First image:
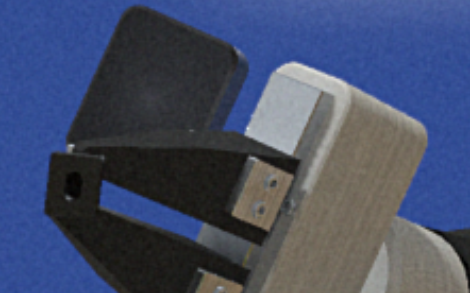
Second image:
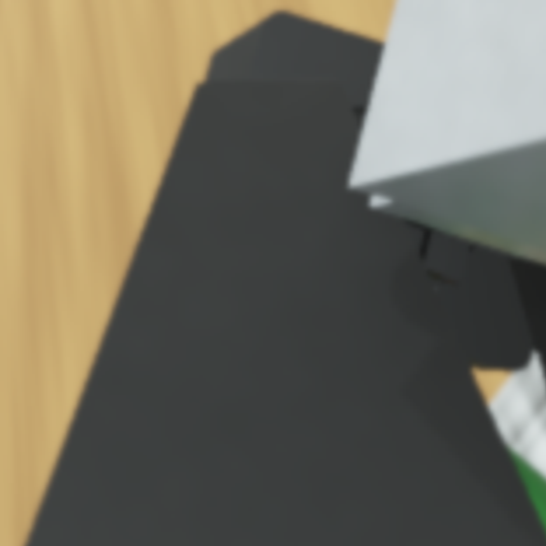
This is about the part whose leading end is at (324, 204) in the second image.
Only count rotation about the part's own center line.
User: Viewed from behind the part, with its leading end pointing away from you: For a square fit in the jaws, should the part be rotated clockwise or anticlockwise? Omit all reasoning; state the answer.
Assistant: anticlockwise

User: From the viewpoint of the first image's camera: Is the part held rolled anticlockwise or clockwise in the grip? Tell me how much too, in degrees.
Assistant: anticlockwise, 18 degrees

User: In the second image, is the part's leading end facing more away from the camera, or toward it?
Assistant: away
